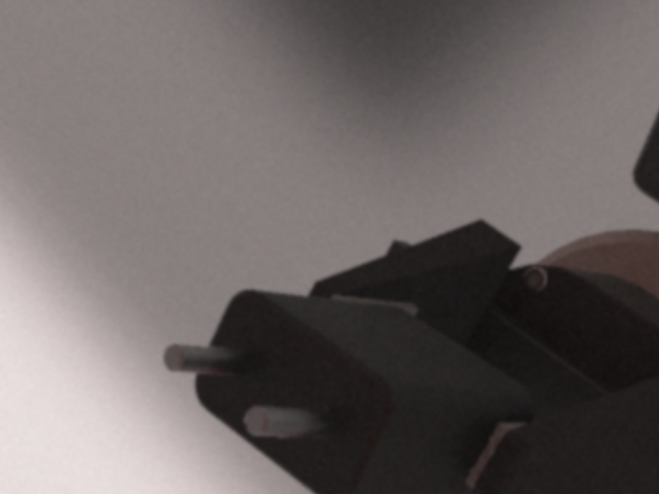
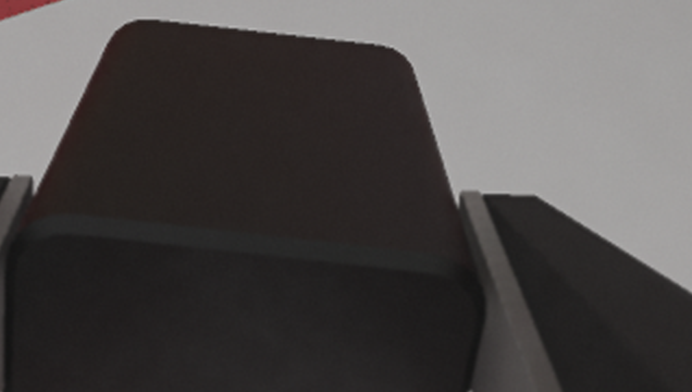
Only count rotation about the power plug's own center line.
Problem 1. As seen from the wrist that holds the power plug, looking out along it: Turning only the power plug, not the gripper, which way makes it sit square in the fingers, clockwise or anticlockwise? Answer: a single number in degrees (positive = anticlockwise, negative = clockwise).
4
